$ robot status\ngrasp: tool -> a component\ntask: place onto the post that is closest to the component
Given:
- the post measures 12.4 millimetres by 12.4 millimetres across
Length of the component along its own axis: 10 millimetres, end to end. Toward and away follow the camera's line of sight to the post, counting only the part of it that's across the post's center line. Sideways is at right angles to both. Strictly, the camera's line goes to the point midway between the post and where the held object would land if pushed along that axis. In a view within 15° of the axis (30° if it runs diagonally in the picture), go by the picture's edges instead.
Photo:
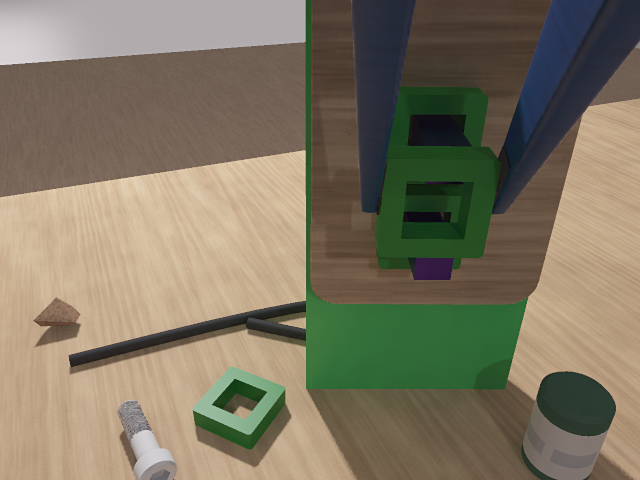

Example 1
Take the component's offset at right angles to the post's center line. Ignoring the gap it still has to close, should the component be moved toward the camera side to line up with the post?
Yes

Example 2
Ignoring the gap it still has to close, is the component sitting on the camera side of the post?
No

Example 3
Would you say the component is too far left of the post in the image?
Yes

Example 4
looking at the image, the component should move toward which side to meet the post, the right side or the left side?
the right side

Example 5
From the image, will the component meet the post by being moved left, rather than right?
No
